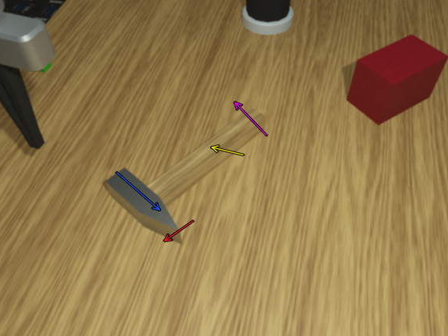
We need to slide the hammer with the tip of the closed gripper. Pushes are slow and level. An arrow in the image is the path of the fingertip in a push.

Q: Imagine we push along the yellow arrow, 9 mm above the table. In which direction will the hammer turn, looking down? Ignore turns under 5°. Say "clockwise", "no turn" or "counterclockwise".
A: counterclockwise
